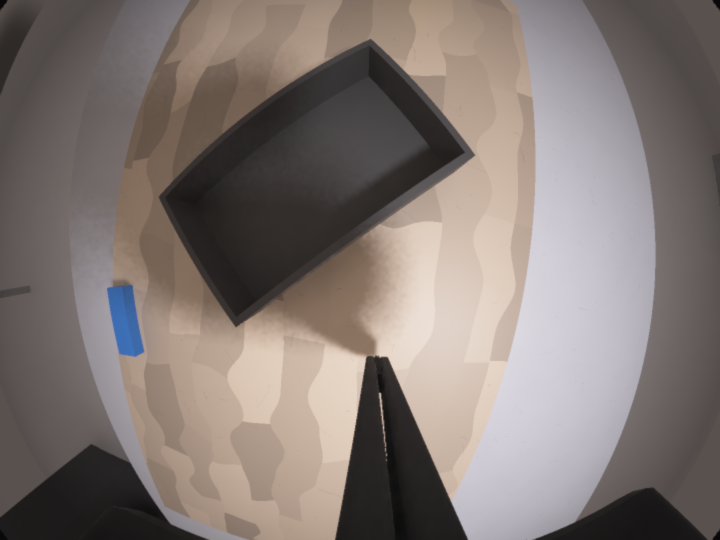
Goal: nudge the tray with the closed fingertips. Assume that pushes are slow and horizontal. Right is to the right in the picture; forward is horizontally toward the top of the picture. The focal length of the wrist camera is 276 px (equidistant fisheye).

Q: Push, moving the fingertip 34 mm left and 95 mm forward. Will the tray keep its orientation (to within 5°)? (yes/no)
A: yes
